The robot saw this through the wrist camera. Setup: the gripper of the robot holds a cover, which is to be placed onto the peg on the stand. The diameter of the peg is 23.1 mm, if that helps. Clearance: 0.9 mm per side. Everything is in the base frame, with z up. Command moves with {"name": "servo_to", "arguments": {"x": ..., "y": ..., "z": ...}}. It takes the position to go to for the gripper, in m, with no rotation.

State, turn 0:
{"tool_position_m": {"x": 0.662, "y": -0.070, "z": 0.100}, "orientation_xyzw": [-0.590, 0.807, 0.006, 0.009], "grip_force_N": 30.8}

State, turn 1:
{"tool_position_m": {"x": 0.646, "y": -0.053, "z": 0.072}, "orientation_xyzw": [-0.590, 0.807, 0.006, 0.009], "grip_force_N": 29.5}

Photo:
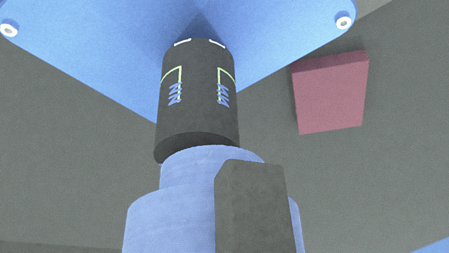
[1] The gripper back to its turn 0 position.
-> {"name": "servo_to", "arguments": {"x": 0.662, "y": -0.070, "z": 0.100}}

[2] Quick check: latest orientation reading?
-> [-0.590, 0.807, 0.006, 0.009]
